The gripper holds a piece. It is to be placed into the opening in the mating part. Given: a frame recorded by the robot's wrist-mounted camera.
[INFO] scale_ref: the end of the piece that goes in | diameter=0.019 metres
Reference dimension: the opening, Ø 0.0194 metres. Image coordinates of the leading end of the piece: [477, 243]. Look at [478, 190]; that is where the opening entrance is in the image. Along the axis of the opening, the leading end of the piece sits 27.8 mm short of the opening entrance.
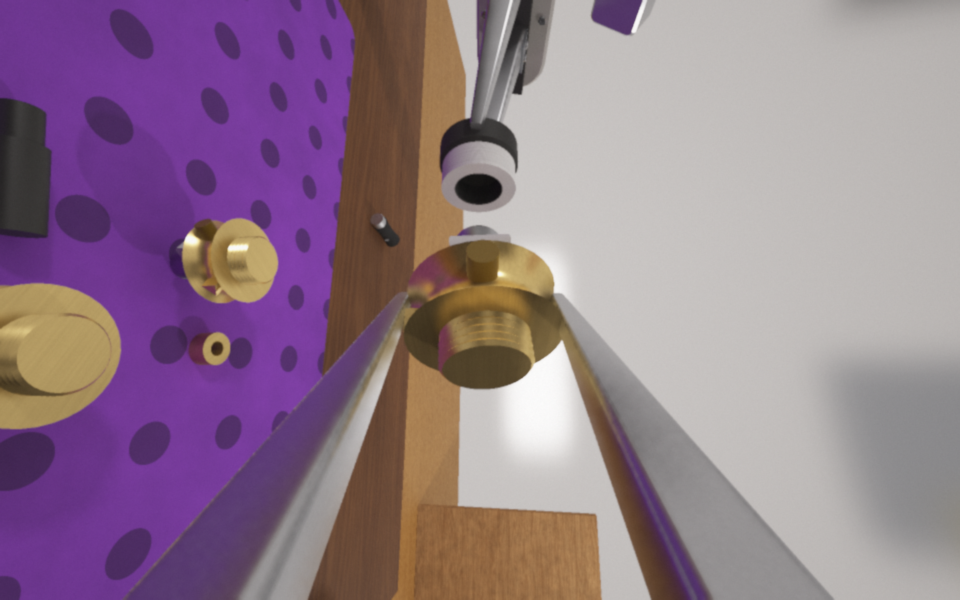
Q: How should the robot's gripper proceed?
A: Tilt the piece's back end 3 degrees left and 16 degrees farther from the camera, pivoting on its tip. Move the piece 2 mm farther from the camera. Then push it straight in.
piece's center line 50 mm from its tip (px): [485, 351]
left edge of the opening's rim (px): [456, 189]
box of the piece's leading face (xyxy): [454, 225, 500, 259]
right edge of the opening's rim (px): [501, 190]
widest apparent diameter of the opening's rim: 45 px
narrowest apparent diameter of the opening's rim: 30 px
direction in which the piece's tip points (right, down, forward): [-0.05, -0.77, 0.63]
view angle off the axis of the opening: 51 degrees
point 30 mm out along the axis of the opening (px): [478, 250]
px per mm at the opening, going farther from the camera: 1.5
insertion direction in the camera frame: [0.00, -0.92, 0.39]
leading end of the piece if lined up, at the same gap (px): [478, 246]
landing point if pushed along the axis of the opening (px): [478, 186]
